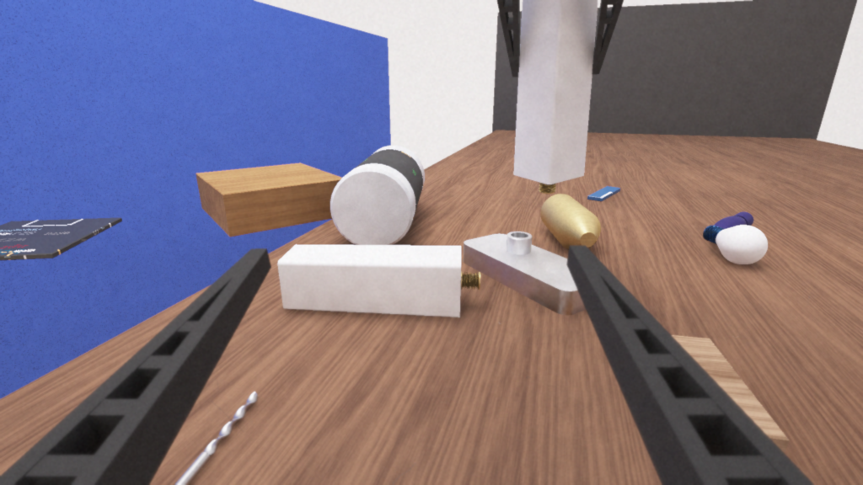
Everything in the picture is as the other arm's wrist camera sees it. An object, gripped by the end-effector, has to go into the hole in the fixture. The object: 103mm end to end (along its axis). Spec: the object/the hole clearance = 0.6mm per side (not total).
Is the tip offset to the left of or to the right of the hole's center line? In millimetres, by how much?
Right, 14 mm
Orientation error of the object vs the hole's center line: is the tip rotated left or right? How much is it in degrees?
Right, 2°
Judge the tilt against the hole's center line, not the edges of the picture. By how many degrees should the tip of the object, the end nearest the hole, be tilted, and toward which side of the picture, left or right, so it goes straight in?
2° to the left
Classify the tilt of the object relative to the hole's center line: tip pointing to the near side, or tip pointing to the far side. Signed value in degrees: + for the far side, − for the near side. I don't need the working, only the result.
5
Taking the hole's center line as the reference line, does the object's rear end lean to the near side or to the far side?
Near side
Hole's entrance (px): (519, 235)
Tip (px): (547, 191)
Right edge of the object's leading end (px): (555, 191)
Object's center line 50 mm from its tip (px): (552, 104)
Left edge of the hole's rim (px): (510, 234)
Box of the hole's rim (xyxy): [510, 232, 528, 238]
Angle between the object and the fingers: 30°
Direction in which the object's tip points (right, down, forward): [0.05, 0.91, 0.40]
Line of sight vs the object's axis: 73°
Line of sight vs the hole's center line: 72°
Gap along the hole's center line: 29 mm
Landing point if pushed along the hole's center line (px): (542, 237)
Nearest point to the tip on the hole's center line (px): (522, 190)
